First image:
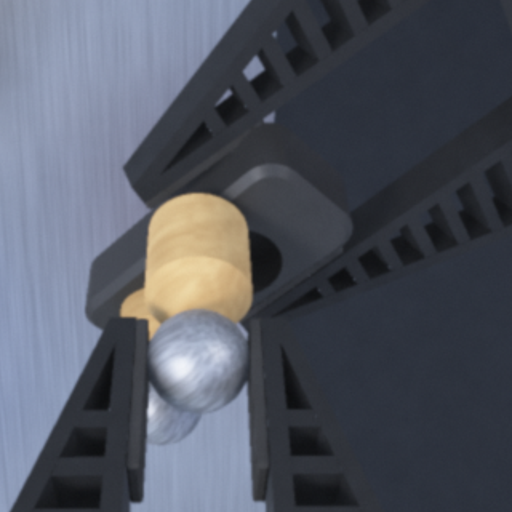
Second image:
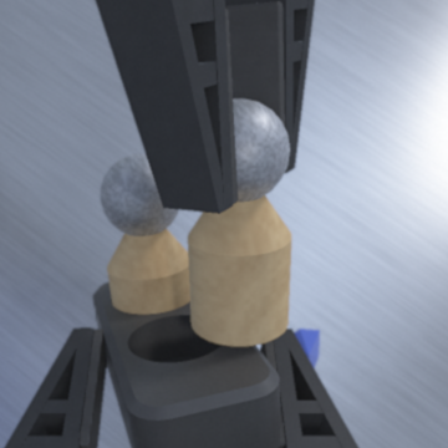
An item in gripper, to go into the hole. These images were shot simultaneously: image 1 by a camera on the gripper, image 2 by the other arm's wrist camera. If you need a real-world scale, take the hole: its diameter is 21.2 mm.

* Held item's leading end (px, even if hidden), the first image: [198, 232]
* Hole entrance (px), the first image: [235, 264]
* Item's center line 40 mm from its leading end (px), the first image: [198, 377]
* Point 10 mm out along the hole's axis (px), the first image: [236, 297]
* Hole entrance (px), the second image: [176, 337]
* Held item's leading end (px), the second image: [239, 322]
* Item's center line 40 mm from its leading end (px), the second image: [239, 131]
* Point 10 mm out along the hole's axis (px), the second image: [172, 294]
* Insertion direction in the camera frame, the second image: [0.08, 0.88, 0.46]
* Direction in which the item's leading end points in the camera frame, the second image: [0.04, 0.87, 0.49]
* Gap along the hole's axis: 1.7 mm
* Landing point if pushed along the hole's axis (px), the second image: [240, 329]
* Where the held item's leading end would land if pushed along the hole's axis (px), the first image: [198, 227]
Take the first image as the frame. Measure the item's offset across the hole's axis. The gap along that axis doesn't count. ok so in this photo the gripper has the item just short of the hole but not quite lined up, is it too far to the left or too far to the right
too far to the left
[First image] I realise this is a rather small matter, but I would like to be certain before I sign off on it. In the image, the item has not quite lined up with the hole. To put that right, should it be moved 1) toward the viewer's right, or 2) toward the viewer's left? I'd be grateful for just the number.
1
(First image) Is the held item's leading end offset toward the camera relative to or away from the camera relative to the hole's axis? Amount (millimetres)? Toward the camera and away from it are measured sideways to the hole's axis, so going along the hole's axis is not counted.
Toward, 11.3 mm
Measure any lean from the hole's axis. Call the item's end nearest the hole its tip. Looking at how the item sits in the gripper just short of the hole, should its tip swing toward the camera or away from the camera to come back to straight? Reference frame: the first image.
Its tip should swing 3.2° toward the camera.
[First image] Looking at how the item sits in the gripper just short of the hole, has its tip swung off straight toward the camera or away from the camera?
Its tip has swung 3.2° away from the camera.
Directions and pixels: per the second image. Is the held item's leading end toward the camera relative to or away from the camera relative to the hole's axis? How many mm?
Away, 0.9 mm
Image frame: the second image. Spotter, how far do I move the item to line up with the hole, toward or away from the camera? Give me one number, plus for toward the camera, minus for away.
+0.9 mm
